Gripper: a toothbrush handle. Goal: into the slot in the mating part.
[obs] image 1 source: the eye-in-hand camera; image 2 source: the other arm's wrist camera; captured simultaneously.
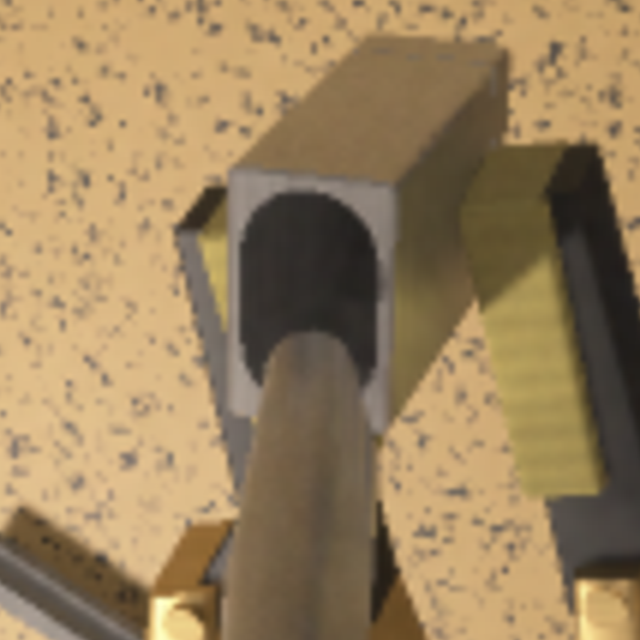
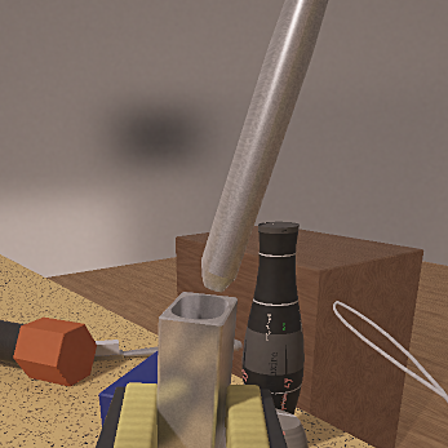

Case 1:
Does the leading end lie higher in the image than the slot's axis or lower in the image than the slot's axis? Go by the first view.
lower
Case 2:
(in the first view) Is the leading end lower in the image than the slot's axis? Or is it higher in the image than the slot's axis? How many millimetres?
5.6 mm lower
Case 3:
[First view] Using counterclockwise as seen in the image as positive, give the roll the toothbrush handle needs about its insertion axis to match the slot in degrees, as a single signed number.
-17
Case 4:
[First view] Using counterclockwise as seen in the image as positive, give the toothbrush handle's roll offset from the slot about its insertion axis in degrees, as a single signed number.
17
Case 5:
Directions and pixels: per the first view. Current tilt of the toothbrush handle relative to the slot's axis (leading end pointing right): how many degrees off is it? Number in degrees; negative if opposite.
-14
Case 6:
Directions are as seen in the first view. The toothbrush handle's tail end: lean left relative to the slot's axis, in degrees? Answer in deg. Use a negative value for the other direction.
-14
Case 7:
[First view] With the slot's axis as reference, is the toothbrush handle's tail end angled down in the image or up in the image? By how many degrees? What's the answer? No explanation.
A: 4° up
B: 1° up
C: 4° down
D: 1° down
A
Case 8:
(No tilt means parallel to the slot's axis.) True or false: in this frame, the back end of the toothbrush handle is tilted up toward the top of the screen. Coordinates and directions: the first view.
True
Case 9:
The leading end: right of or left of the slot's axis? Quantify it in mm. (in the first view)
3.6 mm right
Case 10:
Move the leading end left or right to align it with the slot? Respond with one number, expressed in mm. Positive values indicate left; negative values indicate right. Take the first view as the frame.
3.6
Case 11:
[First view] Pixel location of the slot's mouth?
[308, 304]
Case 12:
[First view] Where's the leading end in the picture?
[325, 401]
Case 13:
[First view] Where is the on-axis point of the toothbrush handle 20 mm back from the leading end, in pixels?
[314, 487]
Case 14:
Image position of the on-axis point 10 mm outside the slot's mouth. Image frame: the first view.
[273, 347]
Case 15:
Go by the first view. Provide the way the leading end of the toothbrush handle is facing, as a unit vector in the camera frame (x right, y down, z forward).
[0.05, -0.42, 0.91]
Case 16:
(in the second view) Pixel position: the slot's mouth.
[200, 306]
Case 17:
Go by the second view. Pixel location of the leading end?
[212, 285]
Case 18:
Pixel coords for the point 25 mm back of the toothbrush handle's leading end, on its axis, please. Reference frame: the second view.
[249, 173]
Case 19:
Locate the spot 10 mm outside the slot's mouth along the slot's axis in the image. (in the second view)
[202, 265]
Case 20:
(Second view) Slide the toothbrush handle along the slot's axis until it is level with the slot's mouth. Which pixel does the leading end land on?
[210, 314]
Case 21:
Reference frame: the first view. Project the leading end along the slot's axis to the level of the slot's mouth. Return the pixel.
[348, 370]
